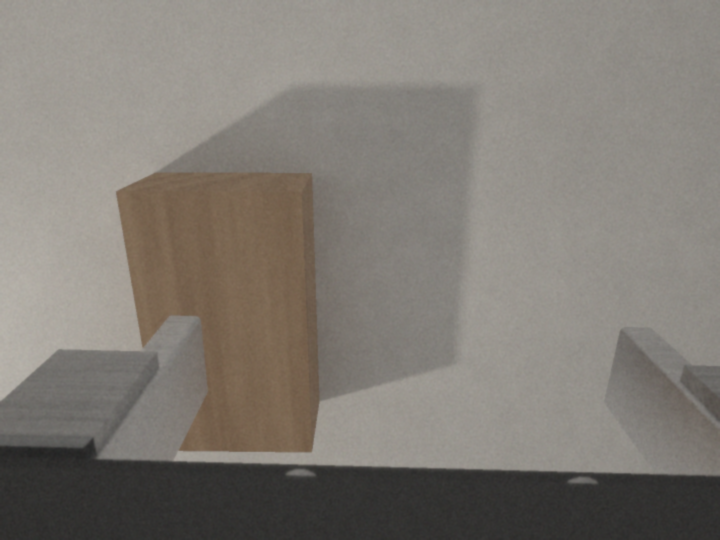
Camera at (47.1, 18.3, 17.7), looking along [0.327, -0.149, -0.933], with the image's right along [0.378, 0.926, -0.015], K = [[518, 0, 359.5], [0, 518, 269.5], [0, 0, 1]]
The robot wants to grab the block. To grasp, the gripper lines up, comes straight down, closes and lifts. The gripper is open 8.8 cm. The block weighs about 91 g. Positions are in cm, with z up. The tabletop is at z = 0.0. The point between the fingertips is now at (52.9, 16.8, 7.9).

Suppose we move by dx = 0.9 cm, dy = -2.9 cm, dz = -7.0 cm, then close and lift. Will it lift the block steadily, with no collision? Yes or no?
No

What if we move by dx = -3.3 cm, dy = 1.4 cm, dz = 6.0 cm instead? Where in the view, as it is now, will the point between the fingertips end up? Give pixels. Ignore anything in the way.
(473, 365)
